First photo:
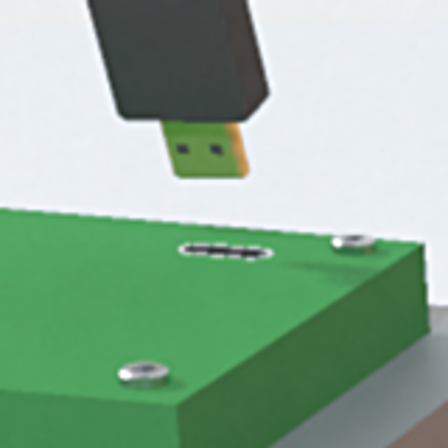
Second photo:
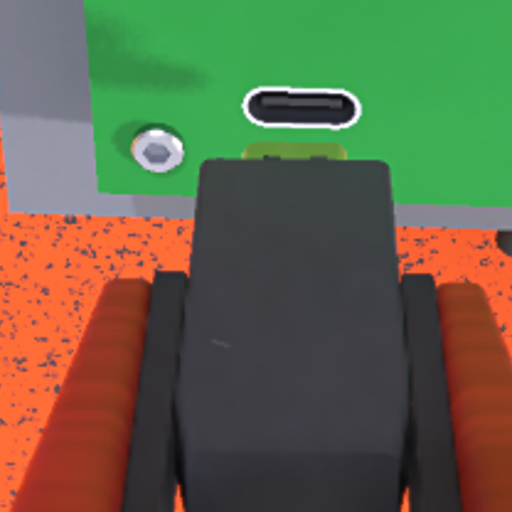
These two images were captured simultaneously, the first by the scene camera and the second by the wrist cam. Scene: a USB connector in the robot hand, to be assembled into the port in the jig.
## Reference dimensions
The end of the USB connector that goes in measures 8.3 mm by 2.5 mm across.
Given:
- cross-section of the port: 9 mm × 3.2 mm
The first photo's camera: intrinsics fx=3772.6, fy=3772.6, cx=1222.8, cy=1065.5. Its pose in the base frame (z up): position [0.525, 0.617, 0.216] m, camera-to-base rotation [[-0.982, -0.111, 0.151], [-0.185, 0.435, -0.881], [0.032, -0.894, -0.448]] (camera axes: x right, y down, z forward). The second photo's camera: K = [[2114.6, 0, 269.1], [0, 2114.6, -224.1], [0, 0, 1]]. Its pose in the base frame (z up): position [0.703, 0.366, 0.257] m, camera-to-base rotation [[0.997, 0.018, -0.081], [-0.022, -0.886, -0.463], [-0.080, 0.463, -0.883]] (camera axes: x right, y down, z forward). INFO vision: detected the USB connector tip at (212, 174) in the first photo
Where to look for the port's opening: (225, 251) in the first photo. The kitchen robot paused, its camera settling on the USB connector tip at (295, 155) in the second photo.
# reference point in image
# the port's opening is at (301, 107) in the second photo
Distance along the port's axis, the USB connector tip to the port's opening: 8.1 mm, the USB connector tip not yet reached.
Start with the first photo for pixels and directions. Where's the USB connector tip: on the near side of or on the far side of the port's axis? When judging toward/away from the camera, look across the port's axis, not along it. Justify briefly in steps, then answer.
The first photo: leading end at (212, 174), port at (225, 251)
The second photo: leading end at (295, 155), port at (301, 107)
Let g be the gap along the axis, d the offset away from the first photo's camera, and s the offset to the right in the first photo
s ≈ -0.6 mm
In the first photo it looks 7.6 mm out along the axis: 0.97 g + 0.25 d = 7.6
In the second photo it looks 3.8 mm out along the axis: 0.6 g + 0.69 d + 0.42 s = 3.8
Solving: g = 8.1 mm, d = -1.2 mm
=> near side

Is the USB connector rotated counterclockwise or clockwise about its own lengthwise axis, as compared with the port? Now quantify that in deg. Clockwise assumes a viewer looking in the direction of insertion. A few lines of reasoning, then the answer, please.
Across its leading end, its midline runs from (175, 174) to (250, 175)
Matched to the port, that would run from (174, 174) to (250, 175)
So it's rolled about 1° clockwise
=> 1° clockwise

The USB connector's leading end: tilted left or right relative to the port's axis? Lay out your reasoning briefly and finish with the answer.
Leading end at (212, 174)
10 mm back along its center line: (188, 81)
If it were straight, that would be at (203, 74)
The difference has a component of 16.0 px left
At about 10.4 px/mm, that's 16.0 / 10.4 = 1.5 mm
Its rear end leans asin(1.5 / 10) = 9° that way, so its leading end points right
=> right

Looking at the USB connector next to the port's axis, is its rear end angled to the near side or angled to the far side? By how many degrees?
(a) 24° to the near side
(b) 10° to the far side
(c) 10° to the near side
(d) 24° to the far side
c
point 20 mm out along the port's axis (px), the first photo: (208, 52)
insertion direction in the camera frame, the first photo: [-0.03, 0.89, 0.45]
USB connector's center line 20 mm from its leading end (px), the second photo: (293, 278)
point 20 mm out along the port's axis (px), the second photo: (283, 269)
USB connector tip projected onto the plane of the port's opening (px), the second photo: (301, 94)
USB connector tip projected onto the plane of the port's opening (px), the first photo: (219, 254)
